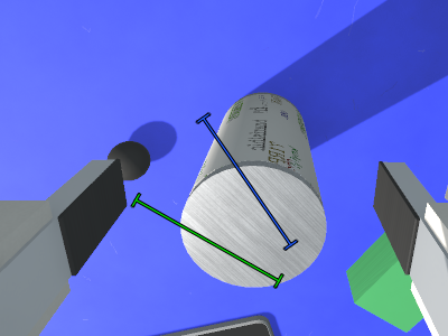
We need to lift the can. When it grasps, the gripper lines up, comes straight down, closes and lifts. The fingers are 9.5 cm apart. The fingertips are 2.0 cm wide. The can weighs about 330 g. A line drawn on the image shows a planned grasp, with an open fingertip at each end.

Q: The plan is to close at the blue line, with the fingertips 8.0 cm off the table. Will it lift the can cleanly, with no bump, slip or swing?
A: Yes.
